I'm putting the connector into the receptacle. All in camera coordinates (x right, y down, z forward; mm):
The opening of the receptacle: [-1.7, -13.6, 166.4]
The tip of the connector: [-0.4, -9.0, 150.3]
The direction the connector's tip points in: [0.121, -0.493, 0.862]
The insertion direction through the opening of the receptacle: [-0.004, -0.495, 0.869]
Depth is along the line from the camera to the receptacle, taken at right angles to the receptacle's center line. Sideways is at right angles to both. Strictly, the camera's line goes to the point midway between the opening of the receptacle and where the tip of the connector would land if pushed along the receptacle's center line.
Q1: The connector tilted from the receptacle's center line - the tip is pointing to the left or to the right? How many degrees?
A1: Right, 7 degrees

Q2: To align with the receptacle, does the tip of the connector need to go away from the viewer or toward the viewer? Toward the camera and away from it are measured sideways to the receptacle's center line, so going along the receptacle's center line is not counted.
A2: Away

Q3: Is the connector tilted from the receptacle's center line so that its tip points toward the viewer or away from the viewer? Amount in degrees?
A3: 0 degrees

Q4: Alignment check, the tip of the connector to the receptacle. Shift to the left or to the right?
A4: Left
